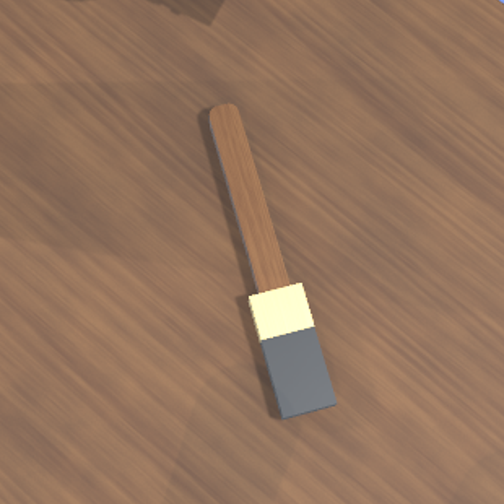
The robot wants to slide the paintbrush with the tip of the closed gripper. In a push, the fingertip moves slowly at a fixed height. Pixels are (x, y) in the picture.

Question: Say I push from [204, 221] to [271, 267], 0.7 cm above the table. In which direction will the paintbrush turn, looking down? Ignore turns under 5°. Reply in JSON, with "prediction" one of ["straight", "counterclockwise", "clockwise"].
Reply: {"prediction": "clockwise"}
